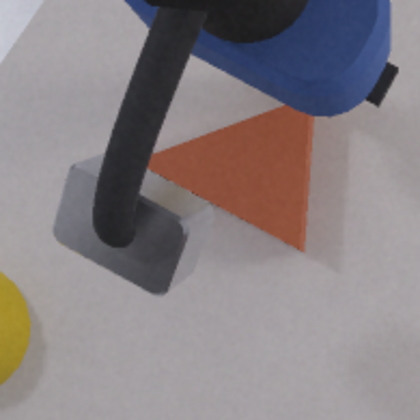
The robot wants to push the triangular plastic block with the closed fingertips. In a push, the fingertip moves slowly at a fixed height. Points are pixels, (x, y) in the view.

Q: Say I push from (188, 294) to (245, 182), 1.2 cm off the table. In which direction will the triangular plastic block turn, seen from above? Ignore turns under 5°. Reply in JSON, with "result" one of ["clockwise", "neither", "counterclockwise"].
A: {"result": "neither"}
